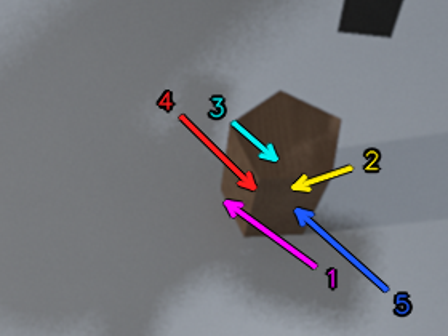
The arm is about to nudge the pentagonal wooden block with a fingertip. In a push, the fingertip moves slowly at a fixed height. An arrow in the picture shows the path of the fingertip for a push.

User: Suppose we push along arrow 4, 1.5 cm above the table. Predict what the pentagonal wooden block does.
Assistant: It slides, and turns counterclockwise by about 40° (seen from above).
